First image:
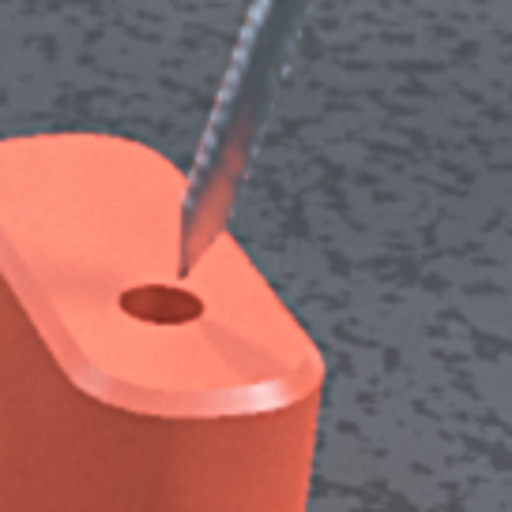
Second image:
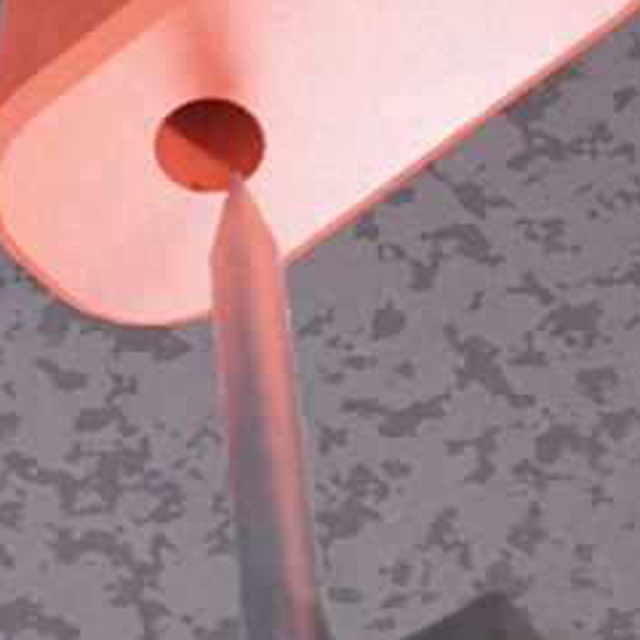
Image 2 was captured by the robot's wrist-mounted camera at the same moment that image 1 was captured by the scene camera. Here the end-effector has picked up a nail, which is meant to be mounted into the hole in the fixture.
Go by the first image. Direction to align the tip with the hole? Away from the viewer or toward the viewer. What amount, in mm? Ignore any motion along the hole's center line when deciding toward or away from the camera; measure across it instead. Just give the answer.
1.3 mm toward
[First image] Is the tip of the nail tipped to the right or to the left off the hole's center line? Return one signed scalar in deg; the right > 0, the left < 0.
-12
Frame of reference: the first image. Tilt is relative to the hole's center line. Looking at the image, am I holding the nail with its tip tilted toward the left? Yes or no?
Yes
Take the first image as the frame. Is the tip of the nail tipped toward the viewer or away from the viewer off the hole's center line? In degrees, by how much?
1° away
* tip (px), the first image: (181, 278)
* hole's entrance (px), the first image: (161, 304)
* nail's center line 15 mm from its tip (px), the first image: (233, 134)
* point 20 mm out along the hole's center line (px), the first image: (182, 102)
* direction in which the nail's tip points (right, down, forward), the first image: [-0.24, 0.82, 0.52]
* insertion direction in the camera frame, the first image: [-0.03, 0.87, 0.50]
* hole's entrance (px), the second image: (209, 146)
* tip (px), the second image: (236, 176)
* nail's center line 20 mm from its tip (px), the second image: (263, 426)
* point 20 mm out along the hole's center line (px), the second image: (213, 338)
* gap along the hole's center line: 2.2 mm
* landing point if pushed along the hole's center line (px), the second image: (235, 157)
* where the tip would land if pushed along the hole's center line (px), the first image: (178, 299)
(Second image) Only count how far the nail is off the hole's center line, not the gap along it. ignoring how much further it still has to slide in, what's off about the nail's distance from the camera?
it's too far
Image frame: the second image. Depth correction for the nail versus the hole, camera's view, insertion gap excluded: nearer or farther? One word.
nearer
